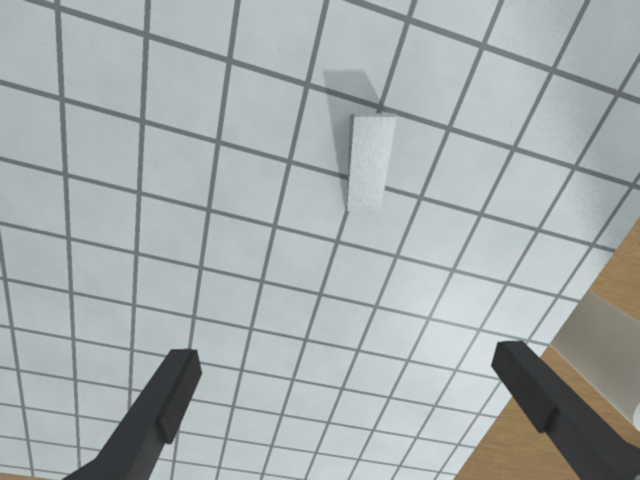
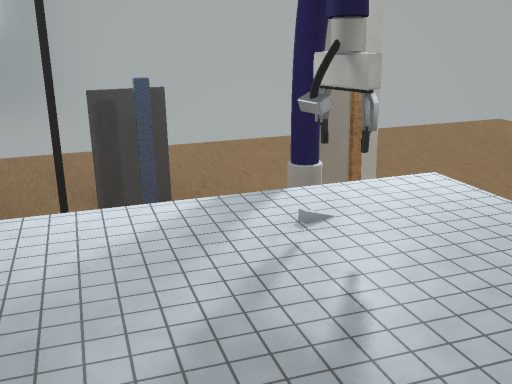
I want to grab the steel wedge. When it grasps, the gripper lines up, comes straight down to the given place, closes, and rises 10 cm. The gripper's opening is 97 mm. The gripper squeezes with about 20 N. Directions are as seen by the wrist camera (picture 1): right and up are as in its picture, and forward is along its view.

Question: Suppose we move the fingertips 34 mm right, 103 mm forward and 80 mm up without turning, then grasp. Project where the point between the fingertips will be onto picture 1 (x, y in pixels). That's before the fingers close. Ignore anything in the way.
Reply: (383, 179)

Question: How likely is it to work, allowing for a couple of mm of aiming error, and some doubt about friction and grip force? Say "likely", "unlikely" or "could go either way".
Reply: unlikely

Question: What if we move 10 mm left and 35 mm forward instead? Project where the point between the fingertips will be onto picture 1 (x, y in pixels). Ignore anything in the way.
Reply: (319, 326)

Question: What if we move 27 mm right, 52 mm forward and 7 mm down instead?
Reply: (390, 331)

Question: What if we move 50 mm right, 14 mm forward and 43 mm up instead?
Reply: (475, 228)

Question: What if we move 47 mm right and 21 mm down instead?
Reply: (488, 420)

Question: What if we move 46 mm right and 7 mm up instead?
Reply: (486, 336)

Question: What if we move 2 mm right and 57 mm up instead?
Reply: (355, 183)

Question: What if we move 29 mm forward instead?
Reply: (341, 330)
